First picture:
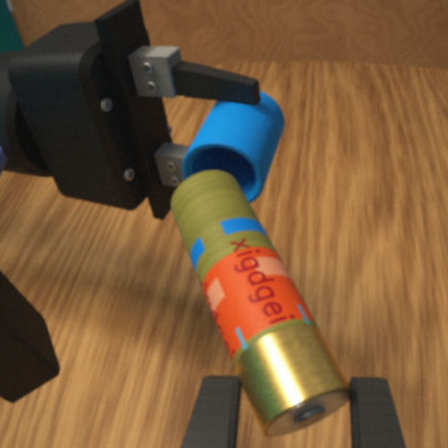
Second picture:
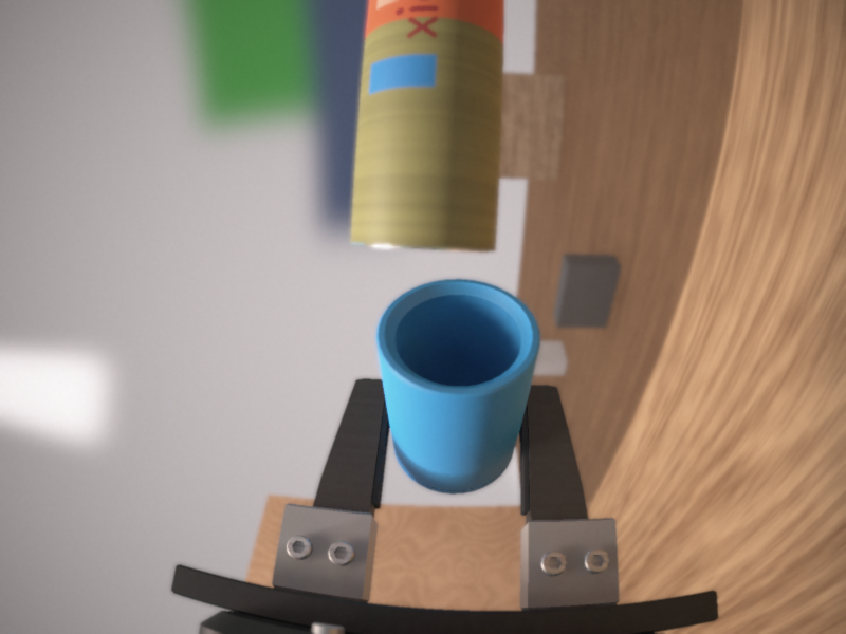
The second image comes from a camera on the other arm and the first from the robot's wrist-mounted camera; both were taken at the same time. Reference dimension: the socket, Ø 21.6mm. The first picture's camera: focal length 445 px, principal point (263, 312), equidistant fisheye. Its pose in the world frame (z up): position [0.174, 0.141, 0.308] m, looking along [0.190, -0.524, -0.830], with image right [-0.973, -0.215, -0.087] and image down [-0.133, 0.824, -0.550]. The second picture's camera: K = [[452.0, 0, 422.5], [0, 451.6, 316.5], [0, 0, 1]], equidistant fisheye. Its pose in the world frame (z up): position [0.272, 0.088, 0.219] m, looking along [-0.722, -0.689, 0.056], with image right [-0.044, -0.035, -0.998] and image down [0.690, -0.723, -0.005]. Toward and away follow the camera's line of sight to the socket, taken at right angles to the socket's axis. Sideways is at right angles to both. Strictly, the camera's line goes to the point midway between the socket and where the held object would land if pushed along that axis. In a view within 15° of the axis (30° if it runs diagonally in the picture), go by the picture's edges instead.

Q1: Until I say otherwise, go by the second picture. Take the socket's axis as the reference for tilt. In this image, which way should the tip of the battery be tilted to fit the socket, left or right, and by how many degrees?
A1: Right, 4 degrees

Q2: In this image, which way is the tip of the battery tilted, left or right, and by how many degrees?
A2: Left, 4 degrees

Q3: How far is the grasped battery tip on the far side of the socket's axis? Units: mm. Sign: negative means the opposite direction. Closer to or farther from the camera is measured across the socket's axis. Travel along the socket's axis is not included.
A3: 0.4

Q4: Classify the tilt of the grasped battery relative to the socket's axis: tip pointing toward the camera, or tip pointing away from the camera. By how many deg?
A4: toward, 35°

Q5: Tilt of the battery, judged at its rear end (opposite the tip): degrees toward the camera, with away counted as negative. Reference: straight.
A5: -35°

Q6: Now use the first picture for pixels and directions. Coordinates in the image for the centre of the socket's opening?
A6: (222, 177)

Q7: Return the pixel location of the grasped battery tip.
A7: (205, 198)

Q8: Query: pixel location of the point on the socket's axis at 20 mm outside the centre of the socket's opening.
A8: (203, 220)

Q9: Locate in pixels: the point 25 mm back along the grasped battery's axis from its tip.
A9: (234, 259)

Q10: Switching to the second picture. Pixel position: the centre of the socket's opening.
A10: (458, 329)

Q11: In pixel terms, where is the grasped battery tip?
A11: (423, 248)

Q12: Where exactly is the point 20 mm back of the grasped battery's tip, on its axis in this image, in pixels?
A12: (430, 114)

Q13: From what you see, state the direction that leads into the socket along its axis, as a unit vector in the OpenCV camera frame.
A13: [0.03, 0.72, 0.69]

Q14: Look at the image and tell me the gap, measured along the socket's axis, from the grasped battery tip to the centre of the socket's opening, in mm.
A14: 16.2 mm

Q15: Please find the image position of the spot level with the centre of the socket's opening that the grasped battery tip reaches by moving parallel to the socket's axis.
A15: (426, 327)

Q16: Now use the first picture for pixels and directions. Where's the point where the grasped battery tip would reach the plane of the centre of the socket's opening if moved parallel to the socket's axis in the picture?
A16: (220, 164)
